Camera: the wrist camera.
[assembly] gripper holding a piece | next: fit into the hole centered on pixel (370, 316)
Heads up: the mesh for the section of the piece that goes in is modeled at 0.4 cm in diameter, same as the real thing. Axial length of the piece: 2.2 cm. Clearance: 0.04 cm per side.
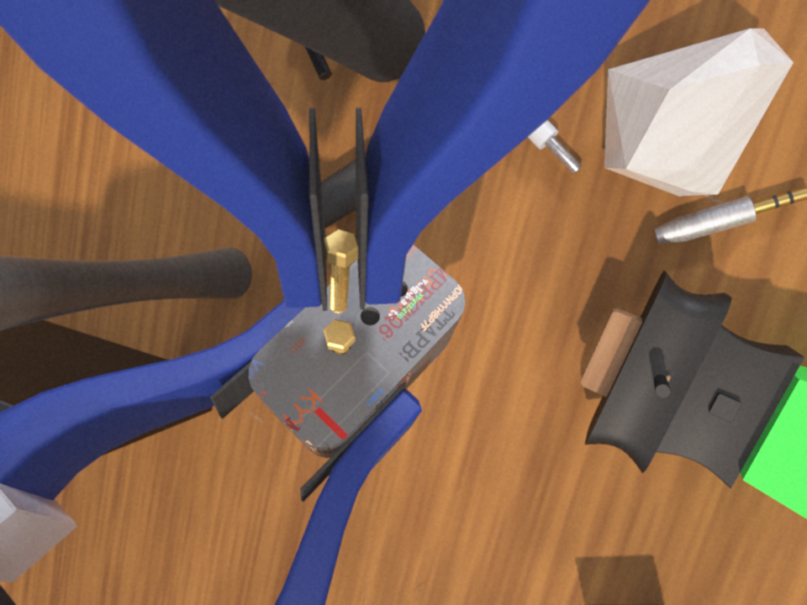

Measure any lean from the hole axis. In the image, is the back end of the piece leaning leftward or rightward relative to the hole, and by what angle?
Rightward, 5°
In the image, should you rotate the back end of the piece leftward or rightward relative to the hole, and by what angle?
Leftward, 5°
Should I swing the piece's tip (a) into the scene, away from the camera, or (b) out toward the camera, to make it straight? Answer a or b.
a
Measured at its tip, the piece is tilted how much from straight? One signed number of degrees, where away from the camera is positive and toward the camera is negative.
-13°
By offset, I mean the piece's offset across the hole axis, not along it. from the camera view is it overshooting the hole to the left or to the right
to the left
